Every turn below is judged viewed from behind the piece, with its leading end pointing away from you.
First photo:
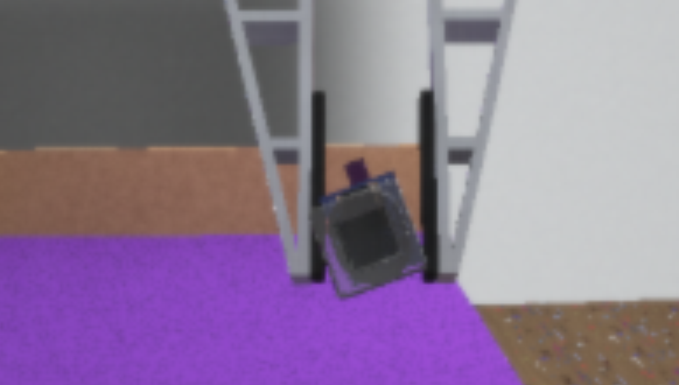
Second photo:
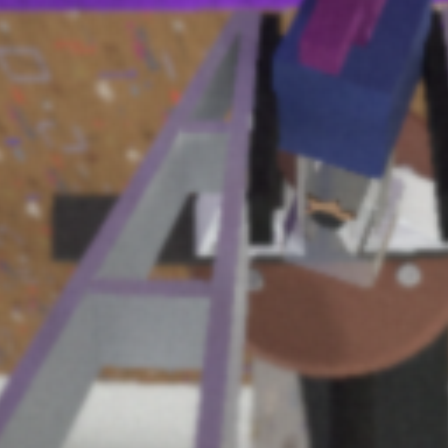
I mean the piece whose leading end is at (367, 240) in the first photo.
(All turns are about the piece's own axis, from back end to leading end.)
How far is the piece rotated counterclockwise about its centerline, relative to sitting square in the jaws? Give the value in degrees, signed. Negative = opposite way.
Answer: -20
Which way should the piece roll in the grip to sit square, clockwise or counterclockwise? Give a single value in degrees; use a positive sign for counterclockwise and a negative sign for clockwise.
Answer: +20
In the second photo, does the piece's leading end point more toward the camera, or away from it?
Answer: away
